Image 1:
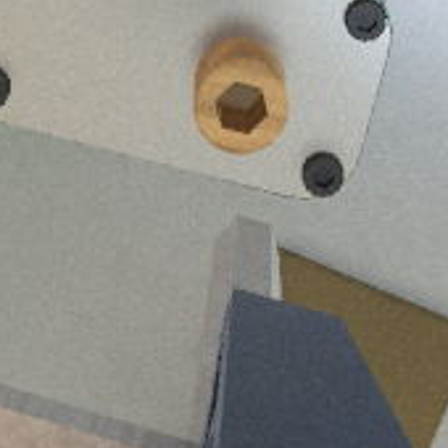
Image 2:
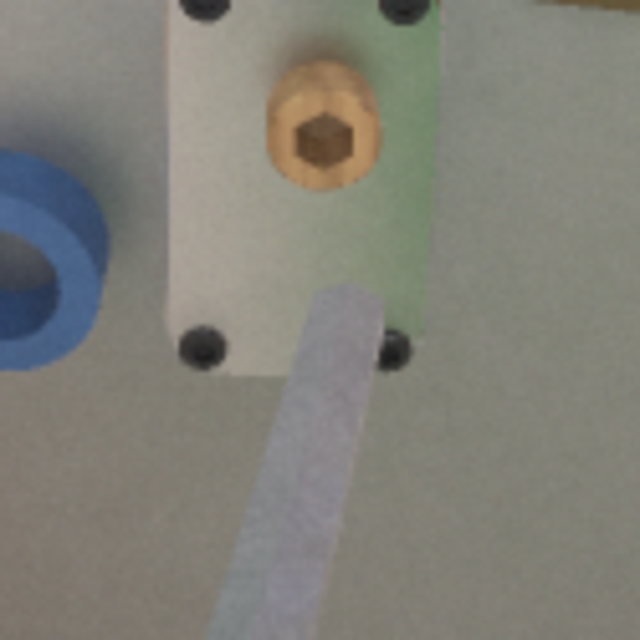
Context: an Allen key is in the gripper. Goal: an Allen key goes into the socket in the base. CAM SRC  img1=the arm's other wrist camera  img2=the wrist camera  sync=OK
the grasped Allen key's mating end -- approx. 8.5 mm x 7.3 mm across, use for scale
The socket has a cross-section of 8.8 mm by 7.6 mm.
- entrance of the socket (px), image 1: (241, 107)
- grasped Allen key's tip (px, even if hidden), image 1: (247, 248)
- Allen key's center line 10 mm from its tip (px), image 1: (245, 271)
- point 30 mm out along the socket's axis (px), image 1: (246, 192)
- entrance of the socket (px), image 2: (323, 141)
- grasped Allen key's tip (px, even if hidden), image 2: (349, 310)
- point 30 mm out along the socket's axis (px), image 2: (332, 249)
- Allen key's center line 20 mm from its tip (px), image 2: (318, 429)
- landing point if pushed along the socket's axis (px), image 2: (332, 142)
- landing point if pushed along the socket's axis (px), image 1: (238, 114)
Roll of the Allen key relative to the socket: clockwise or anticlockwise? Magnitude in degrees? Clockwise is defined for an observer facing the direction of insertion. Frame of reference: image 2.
0.0°
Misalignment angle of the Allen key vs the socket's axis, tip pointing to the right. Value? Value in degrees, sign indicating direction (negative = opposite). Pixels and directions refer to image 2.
11.0
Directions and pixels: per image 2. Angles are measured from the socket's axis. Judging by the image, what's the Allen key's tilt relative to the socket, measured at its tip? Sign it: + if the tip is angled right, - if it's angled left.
11.0°
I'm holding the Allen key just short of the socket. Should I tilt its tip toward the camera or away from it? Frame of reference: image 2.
Away from the camera.
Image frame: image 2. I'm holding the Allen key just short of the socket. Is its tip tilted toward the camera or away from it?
Toward the camera.
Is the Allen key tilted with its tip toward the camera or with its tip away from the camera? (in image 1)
It's tilted 11.7° with its tip away from the camera.
